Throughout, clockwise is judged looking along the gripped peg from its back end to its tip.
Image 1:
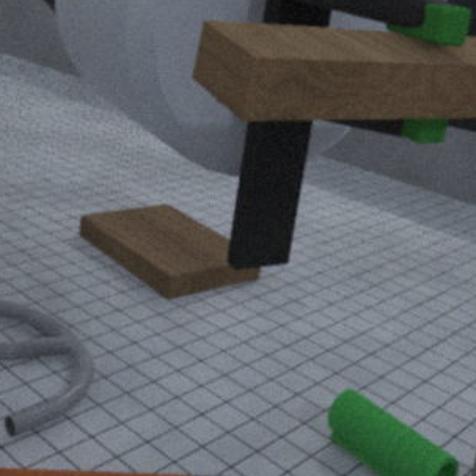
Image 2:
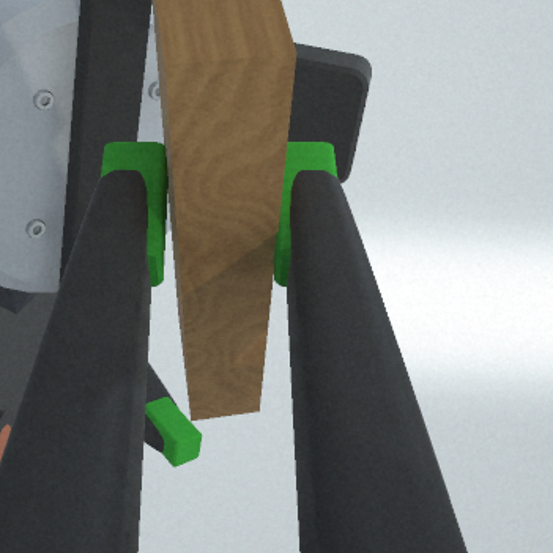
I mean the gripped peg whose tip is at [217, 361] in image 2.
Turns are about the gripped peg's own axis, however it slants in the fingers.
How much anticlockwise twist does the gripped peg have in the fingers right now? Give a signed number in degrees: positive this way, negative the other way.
8
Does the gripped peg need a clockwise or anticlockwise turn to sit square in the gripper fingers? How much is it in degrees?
8 degrees clockwise
